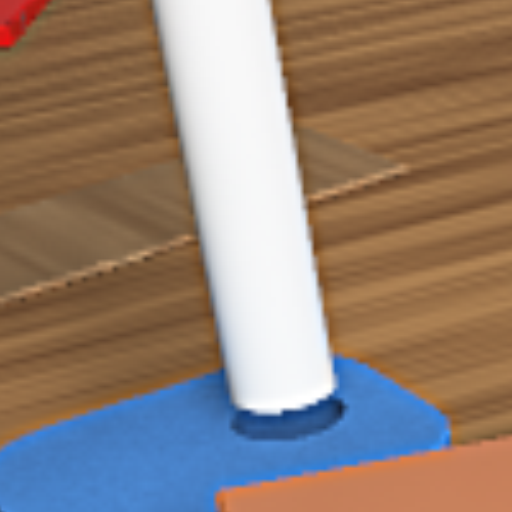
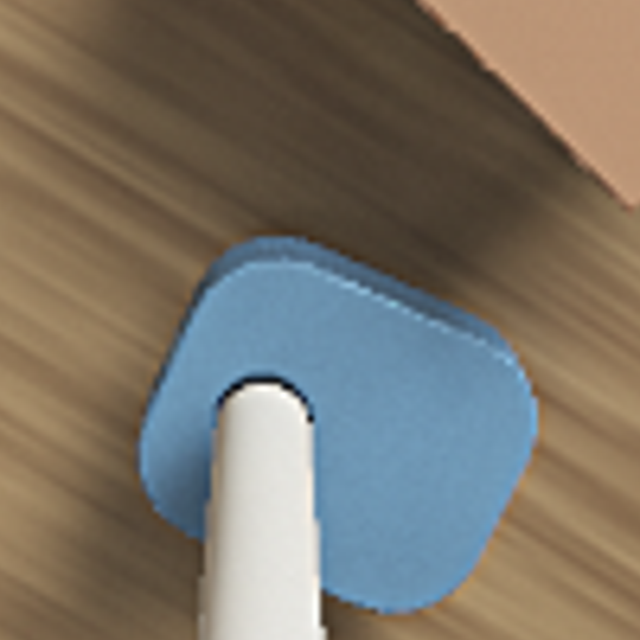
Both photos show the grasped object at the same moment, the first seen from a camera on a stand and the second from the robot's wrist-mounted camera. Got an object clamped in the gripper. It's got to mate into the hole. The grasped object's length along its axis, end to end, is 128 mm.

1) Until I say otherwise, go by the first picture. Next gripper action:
It's lined up and straight, so guide it straight in.
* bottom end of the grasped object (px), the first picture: [282, 389]
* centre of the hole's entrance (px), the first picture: [288, 416]
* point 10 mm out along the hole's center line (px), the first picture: [270, 319]
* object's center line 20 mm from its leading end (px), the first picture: [245, 188]
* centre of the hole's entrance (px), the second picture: [262, 421]
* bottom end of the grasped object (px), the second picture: [262, 429]
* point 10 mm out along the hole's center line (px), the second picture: [262, 447]
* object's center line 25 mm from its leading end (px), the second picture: [261, 499]
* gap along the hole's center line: 2.8 mm
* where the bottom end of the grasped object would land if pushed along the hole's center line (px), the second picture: [262, 422]
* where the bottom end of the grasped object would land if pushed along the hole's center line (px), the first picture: [287, 416]
